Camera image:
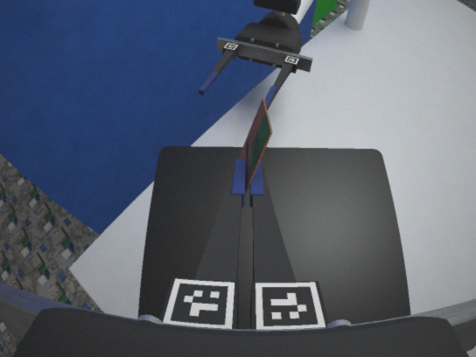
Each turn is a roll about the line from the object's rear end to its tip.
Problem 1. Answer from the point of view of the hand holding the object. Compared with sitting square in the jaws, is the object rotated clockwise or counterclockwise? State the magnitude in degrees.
19.5 degrees clockwise
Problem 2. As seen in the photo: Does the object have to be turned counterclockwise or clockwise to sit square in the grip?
Counterclockwise
